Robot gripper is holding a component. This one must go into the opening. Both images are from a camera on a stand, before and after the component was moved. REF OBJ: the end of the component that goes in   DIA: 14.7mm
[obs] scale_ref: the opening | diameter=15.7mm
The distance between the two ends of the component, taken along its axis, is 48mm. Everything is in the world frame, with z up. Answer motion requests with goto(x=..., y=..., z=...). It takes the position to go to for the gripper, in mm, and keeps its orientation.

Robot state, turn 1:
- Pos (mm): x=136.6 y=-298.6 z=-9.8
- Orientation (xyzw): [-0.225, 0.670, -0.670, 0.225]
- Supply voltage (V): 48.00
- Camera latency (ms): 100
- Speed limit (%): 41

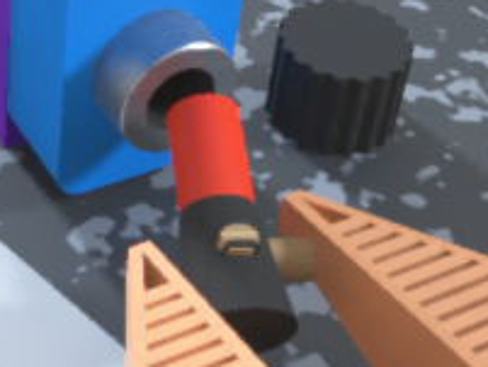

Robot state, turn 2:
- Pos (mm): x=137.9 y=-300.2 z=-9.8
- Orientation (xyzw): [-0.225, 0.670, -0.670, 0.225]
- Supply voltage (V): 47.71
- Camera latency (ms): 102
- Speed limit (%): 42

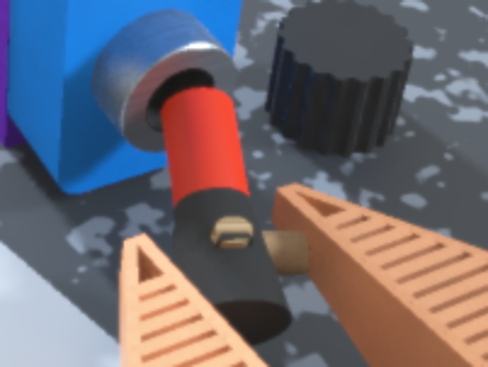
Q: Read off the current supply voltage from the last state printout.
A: 47.71 V
